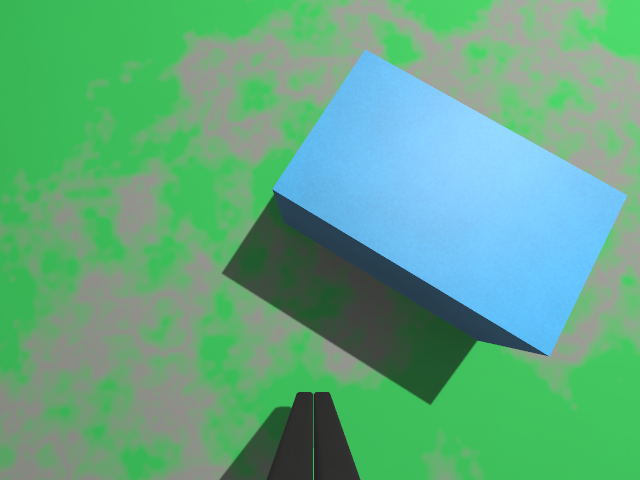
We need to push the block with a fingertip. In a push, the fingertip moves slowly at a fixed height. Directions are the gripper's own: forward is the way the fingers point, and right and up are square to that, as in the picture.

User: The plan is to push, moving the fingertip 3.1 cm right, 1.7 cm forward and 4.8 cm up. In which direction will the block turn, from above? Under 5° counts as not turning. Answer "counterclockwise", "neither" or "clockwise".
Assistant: neither
